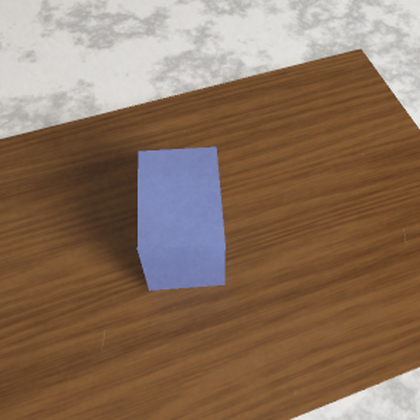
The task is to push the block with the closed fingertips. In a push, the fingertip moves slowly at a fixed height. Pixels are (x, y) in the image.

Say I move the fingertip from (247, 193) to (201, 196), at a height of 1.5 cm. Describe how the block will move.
It slides, and turns counterclockwise by about 30° (seen from above).
